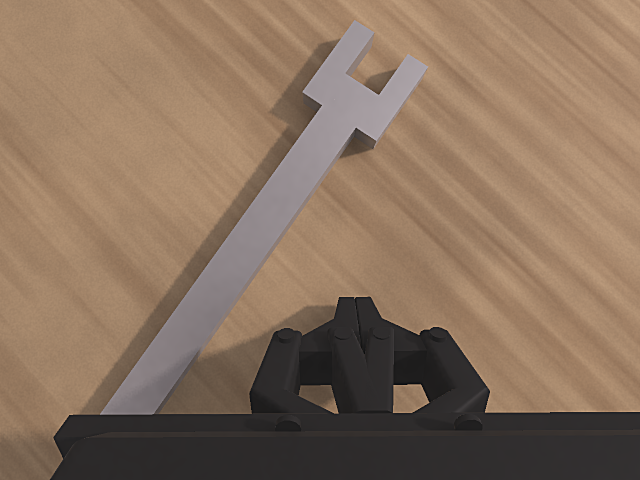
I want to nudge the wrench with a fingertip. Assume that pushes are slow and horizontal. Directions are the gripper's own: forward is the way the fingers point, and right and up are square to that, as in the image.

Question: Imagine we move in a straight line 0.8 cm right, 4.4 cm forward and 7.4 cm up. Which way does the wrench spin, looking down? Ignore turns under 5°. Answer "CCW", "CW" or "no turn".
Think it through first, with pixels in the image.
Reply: The push goes from (354, 312) to (372, 63).
In the image, it goes mostly up.
The center of mass is at (266, 222).
The push's line passes right of the center of mass.
Pushing up, right of the center of mass, turns it counterclockwise.
Answer: CCW
